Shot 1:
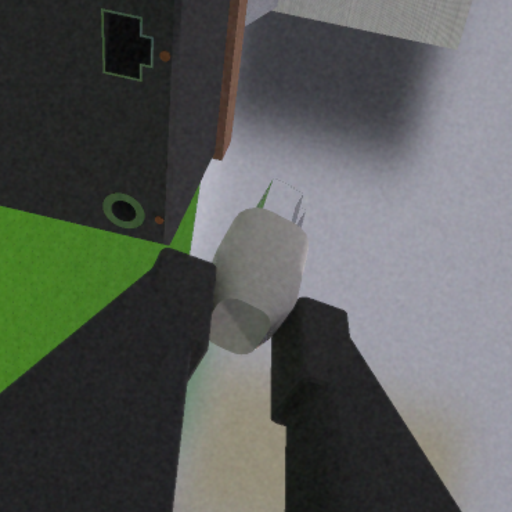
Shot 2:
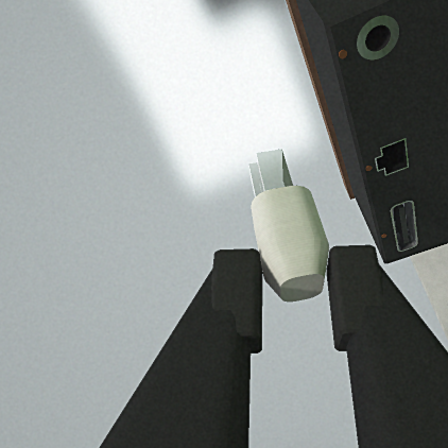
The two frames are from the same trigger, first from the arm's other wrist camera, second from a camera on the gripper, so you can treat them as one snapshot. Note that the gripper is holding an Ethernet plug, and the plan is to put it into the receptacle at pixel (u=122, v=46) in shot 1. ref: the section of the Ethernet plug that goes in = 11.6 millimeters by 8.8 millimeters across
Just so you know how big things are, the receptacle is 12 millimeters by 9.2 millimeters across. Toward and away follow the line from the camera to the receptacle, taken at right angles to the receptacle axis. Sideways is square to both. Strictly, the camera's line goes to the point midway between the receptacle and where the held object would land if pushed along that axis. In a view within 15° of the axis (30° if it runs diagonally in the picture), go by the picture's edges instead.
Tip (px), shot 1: x=275, y=206
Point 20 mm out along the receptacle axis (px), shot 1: x=78, y=93
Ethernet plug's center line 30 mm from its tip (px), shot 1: x=244, y=303
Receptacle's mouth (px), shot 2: x=394, y=157
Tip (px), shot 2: x=270, y=166
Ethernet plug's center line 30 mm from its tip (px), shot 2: x=295, y=264
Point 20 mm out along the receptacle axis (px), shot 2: x=423, y=204
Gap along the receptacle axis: 7.9 mm
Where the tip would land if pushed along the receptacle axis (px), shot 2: x=265, y=148
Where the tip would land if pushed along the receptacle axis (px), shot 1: x=282, y=184
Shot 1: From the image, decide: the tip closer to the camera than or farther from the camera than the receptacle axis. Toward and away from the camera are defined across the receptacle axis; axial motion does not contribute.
Farther
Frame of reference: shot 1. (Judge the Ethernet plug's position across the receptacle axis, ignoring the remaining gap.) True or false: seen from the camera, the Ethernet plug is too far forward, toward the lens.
False
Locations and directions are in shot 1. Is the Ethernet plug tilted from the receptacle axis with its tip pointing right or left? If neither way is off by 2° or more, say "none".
none
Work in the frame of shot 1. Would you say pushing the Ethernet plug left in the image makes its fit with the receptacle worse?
No
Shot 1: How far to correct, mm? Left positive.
40.4 mm
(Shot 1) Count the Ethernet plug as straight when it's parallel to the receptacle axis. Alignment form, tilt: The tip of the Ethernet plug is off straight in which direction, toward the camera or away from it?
The tip is off straight by 3° away from the camera.
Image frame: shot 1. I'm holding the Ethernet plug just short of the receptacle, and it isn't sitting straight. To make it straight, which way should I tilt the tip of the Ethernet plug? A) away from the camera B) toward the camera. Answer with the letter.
B
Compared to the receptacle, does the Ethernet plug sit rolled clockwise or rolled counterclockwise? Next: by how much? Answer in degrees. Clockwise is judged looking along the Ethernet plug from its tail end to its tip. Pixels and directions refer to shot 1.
Clockwise, 17°
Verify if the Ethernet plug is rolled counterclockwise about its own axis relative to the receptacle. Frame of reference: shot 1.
No
